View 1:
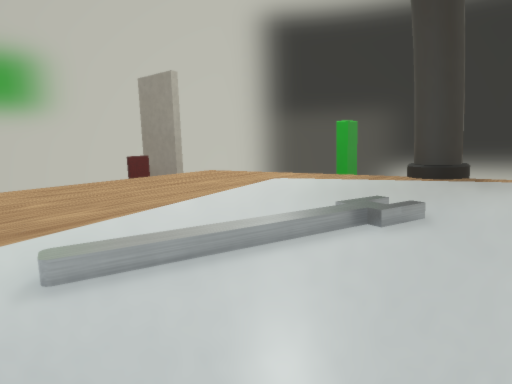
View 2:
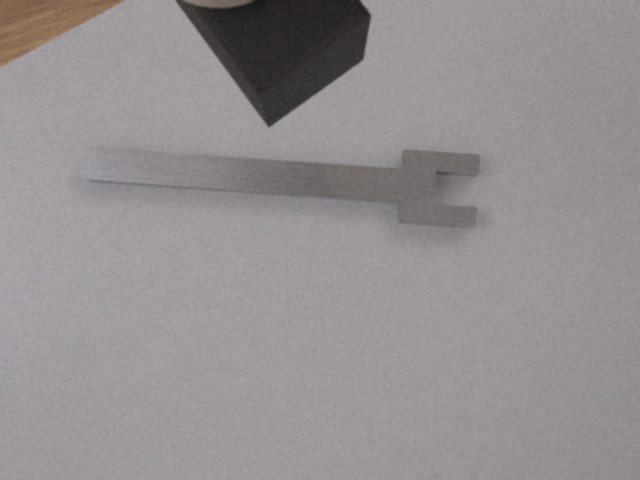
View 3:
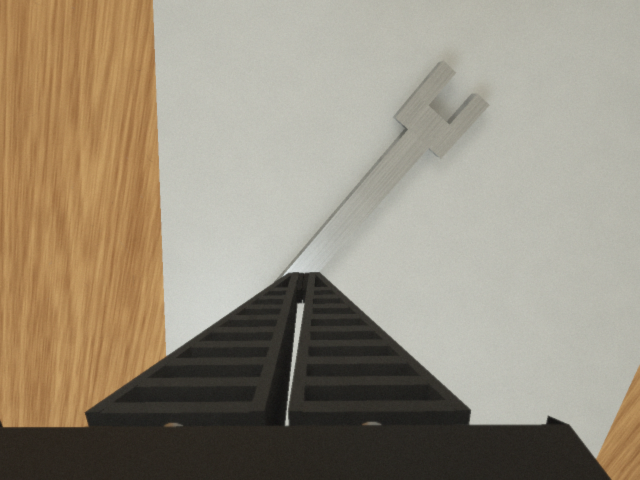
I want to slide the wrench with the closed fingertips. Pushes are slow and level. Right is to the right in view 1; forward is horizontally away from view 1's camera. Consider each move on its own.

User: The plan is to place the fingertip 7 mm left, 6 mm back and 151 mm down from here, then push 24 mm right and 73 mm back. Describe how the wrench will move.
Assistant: It slides, and turns counterclockwise by about 30° (seen from above).

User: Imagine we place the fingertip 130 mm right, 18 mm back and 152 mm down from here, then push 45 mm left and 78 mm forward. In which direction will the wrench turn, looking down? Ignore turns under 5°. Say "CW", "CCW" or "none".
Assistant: CCW

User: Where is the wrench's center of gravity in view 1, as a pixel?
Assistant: (284, 226)

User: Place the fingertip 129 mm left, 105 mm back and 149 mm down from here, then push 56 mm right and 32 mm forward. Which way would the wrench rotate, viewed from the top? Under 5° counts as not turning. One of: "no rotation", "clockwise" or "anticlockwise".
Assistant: no rotation

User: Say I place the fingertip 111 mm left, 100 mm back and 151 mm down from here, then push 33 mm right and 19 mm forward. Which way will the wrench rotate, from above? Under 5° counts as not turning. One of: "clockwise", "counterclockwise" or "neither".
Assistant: neither

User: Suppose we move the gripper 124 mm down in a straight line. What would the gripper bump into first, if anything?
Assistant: Nothing

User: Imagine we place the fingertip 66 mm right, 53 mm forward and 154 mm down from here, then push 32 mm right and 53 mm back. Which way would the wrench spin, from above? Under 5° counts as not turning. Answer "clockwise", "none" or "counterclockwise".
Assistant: clockwise

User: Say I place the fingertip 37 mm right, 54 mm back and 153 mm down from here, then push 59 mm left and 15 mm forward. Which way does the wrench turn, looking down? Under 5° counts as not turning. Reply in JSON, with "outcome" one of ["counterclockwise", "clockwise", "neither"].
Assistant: {"outcome": "clockwise"}

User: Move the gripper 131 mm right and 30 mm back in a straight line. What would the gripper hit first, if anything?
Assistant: Nothing

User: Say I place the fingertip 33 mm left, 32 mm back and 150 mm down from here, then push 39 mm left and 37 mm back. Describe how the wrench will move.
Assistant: It slides along with almost no turn.

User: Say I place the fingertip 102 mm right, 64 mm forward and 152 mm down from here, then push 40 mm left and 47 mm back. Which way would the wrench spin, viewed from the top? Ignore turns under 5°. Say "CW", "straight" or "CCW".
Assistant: straight
